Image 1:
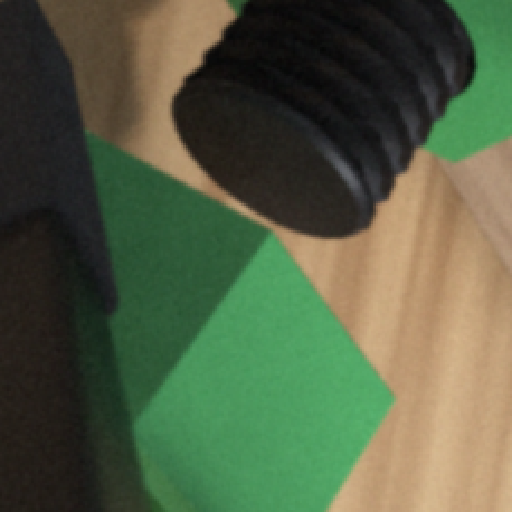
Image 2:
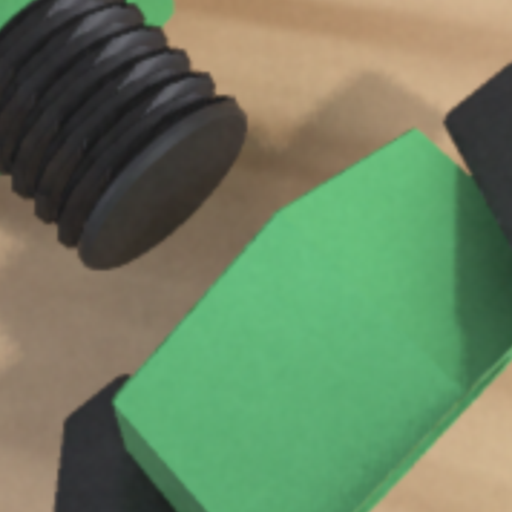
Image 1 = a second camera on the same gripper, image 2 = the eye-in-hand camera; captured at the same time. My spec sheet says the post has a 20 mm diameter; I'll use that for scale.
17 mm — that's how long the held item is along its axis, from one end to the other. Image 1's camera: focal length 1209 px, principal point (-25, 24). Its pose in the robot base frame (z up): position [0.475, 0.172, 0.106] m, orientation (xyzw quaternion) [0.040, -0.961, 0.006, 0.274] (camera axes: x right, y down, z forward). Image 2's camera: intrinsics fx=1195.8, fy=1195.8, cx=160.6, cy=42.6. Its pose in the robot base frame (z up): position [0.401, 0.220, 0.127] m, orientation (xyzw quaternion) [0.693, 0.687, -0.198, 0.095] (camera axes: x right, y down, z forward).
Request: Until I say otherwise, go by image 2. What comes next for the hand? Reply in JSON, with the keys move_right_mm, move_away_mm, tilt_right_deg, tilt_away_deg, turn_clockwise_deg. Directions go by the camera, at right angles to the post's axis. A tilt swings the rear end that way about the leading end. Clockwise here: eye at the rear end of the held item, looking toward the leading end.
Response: {"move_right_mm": 0.2, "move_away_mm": 0.2, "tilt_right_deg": 0, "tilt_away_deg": 0, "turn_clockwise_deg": 0}
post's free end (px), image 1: (262, 167)
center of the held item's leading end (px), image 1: (185, 272)
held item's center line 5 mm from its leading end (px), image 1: (150, 320)
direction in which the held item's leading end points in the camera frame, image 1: [0.62, -0.69, 0.37]
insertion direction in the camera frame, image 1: [0.62, -0.69, 0.38]
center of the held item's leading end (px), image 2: (265, 293)
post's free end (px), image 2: (171, 194)
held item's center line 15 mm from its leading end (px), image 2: (400, 431)
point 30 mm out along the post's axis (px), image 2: (432, 461)
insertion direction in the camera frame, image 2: [-0.66, -0.63, 0.40]
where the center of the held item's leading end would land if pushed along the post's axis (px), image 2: (169, 195)
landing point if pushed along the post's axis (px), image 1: (262, 166)
